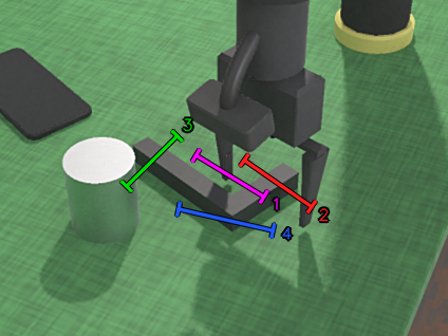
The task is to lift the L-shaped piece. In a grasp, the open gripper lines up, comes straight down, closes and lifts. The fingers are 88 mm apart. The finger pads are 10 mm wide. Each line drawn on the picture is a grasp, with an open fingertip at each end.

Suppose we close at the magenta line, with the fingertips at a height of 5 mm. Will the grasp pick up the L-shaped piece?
No.
